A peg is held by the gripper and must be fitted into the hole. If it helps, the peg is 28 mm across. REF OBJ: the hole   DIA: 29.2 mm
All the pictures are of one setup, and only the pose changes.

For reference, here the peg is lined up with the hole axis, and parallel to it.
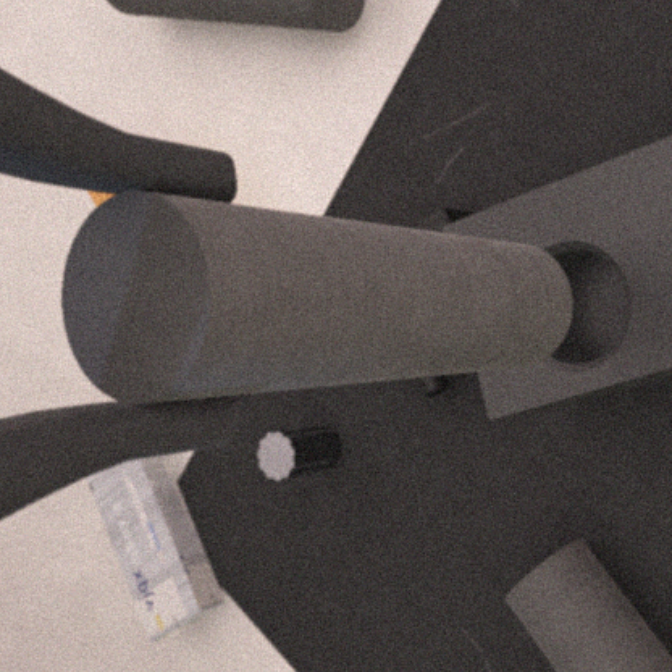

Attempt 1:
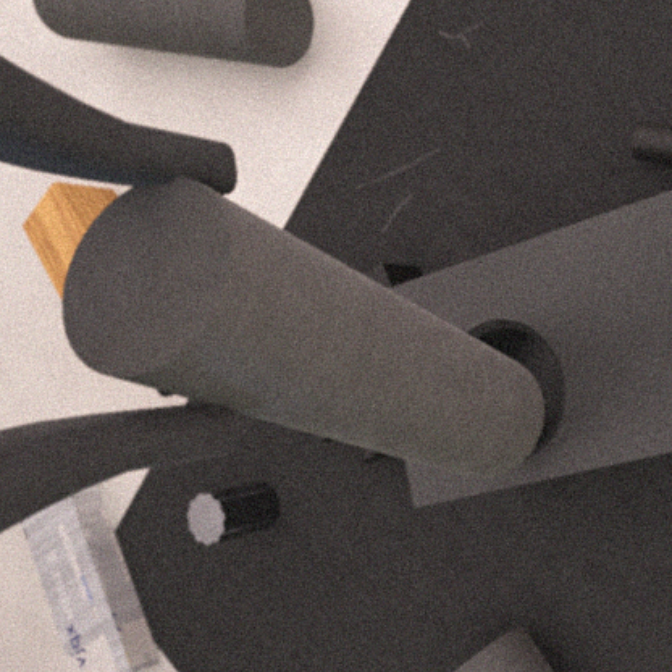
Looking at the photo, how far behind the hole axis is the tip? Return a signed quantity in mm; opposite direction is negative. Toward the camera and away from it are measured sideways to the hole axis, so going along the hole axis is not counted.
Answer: 1.6

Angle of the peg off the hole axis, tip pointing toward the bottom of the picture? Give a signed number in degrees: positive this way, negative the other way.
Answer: 15
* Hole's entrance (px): [502, 391]

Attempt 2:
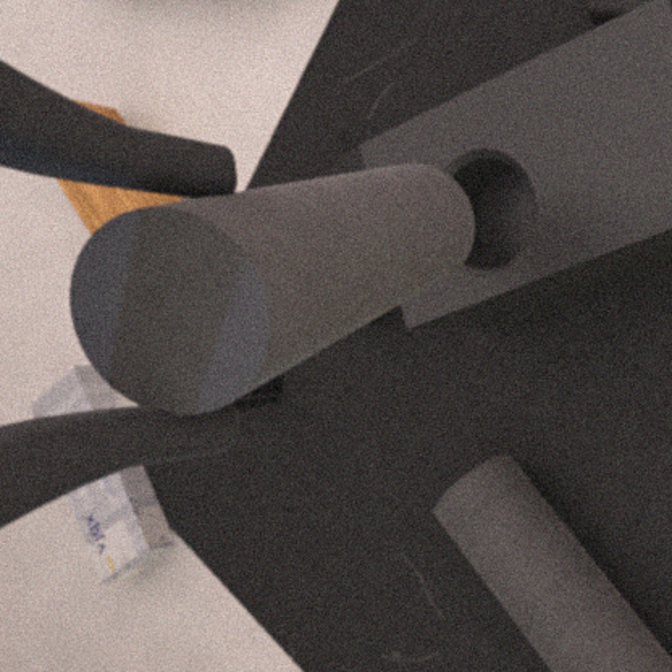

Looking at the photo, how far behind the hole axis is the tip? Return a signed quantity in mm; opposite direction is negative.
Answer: -1.4

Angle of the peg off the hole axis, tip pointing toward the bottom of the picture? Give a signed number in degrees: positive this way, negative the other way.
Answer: -9
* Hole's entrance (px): [480, 213]
